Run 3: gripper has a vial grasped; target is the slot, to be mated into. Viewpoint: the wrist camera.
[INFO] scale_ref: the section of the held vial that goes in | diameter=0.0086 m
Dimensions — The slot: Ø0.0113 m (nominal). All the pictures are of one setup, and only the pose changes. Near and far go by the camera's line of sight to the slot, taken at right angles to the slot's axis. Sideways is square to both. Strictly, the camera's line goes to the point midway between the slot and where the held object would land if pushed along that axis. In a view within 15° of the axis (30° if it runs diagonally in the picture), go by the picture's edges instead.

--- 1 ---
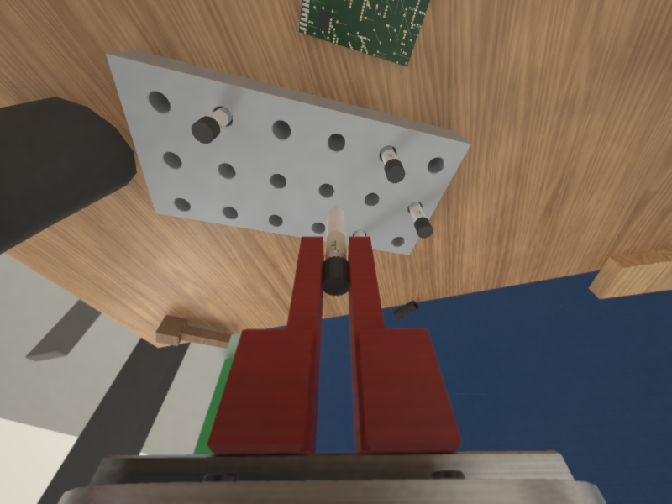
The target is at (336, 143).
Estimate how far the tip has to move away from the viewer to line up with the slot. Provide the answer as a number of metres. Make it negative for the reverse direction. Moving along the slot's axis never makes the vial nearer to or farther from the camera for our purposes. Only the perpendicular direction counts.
-0.0144
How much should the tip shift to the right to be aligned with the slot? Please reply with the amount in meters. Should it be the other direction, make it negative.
0.0001
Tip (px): (336, 206)

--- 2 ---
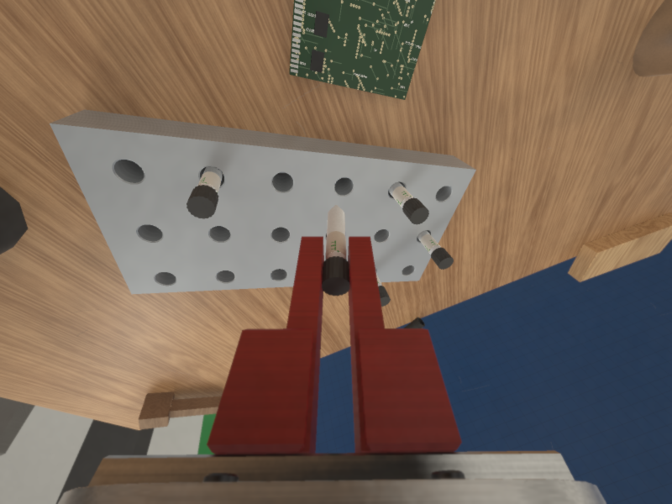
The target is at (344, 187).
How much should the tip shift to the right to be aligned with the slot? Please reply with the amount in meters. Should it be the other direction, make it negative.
0.0087
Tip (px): (336, 206)

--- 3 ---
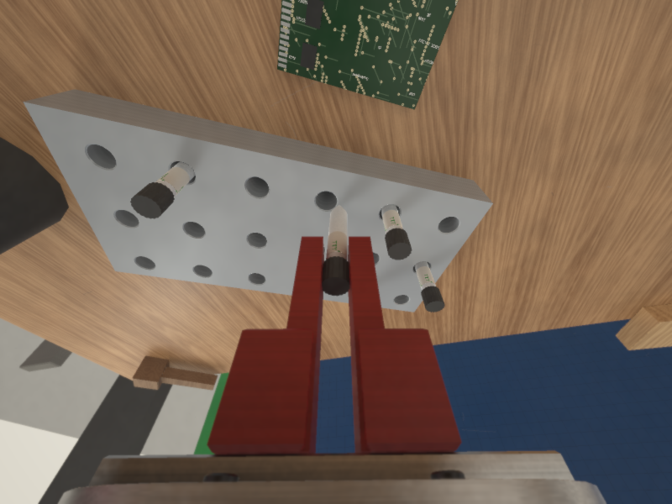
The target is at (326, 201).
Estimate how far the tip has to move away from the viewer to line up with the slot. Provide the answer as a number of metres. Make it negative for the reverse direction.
-0.0023
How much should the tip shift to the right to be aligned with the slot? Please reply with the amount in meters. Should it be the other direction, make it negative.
-0.0068
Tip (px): (339, 206)

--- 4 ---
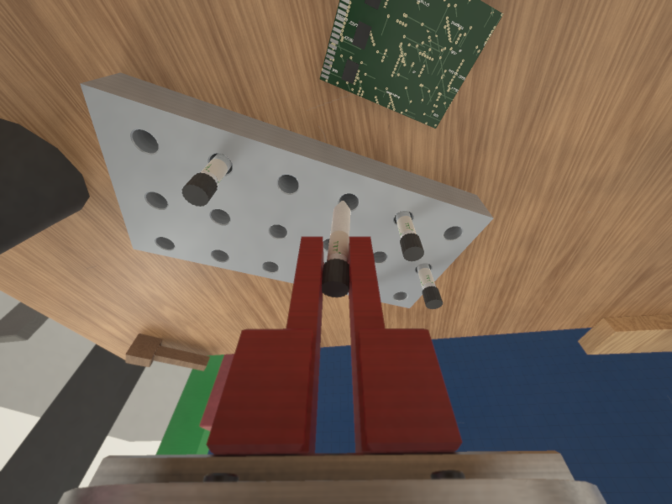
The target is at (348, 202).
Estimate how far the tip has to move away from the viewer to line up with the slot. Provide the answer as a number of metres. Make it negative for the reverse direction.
0.0081
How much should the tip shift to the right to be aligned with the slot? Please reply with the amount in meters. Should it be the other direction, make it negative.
0.0033
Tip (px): (342, 202)

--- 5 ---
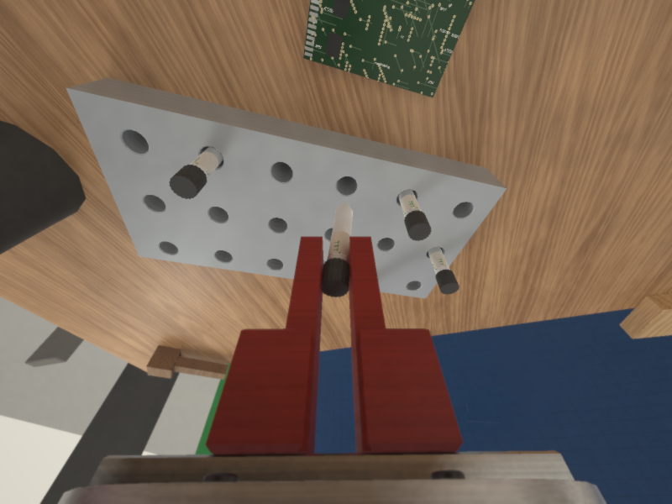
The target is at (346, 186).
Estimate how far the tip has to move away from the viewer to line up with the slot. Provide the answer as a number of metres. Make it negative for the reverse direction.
-0.0036
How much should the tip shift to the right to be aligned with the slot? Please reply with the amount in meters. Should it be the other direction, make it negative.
0.0010
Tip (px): (345, 203)

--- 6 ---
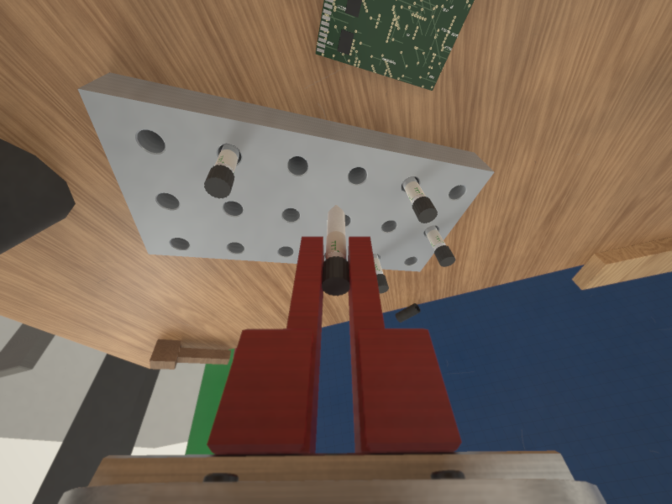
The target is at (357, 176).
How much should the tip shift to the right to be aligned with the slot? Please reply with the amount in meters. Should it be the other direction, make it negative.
0.0156
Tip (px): (336, 206)

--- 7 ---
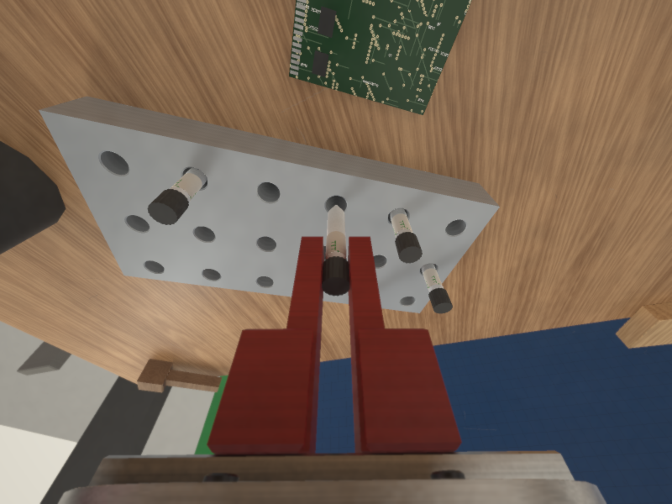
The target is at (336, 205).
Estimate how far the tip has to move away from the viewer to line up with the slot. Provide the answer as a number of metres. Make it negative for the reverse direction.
0.0000
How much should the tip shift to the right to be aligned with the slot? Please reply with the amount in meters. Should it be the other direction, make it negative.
0.0000
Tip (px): (336, 206)

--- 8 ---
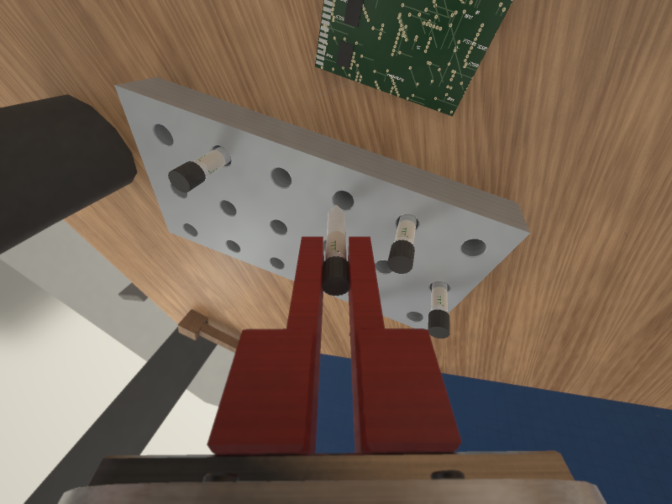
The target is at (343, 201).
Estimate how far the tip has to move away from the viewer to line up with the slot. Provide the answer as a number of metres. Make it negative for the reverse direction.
-0.0041
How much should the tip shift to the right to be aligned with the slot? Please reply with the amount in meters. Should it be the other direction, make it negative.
0.0016
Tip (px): (336, 206)
